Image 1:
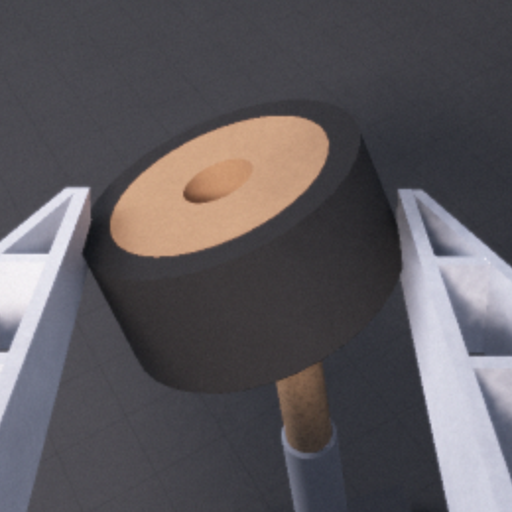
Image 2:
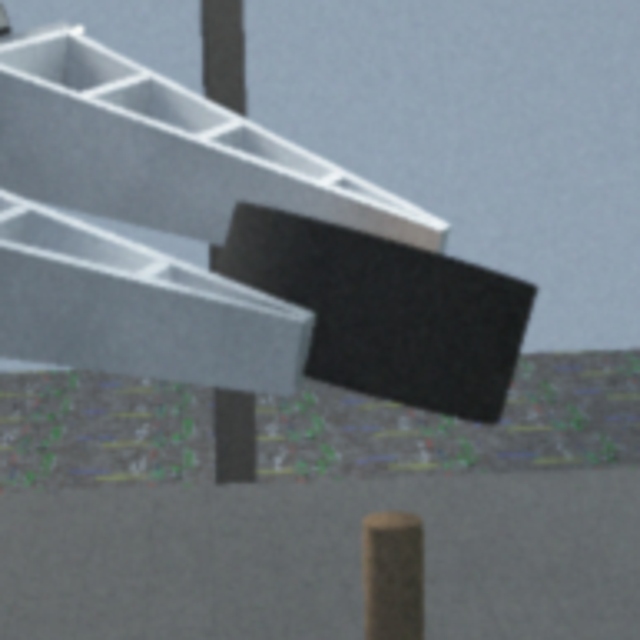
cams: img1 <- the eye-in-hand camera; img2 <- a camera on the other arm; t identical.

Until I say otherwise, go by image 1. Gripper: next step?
Swing the grasped wheel's rear end 13 degrees right and 14 degrees toward the camera, pivoting on its lower end. Shift the grasped wheel 3 mm right and 8 mm away from the camera. Then guide it straight on.

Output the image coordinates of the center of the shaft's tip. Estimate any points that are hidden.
(292, 329)

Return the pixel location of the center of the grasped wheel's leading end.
(267, 288)

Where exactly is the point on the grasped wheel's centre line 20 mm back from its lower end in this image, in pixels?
(220, 185)

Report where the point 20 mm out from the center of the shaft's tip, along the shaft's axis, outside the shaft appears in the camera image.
(279, 249)

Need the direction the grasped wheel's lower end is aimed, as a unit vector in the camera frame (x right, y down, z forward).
[0.37, 0.88, 0.30]

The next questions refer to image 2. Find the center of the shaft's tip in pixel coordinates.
(393, 520)

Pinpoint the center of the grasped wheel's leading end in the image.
(347, 382)

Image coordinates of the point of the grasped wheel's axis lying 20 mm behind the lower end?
(384, 251)

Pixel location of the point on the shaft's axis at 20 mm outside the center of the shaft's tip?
(390, 385)

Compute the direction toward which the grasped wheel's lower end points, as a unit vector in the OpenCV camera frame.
[-0.27, 0.96, 0.02]

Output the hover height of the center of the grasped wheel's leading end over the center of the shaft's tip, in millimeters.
20 mm

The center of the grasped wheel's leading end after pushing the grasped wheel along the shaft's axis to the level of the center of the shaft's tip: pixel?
(350, 511)

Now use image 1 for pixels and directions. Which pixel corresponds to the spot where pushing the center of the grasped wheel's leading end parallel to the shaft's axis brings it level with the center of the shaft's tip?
(281, 367)

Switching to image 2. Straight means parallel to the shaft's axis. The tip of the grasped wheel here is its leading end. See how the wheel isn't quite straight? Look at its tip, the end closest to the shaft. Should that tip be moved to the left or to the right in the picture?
Right

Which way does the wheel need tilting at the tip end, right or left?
Right
